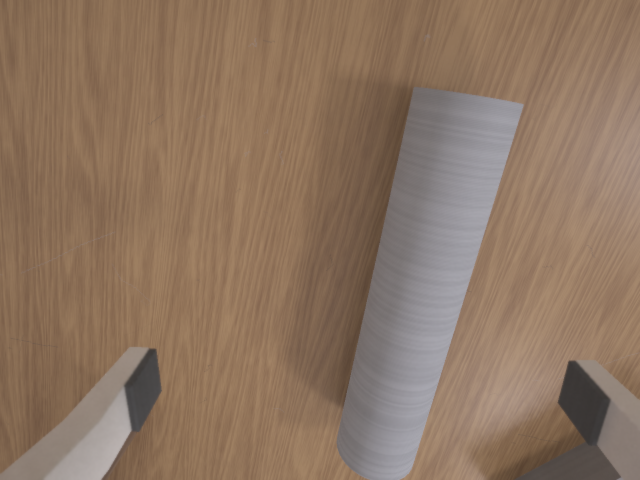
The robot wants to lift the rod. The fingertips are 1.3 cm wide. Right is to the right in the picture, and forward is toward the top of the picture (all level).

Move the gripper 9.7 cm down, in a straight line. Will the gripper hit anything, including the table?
Yes

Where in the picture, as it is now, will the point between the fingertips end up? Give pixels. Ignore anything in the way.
[345, 242]

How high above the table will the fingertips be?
1.1 cm
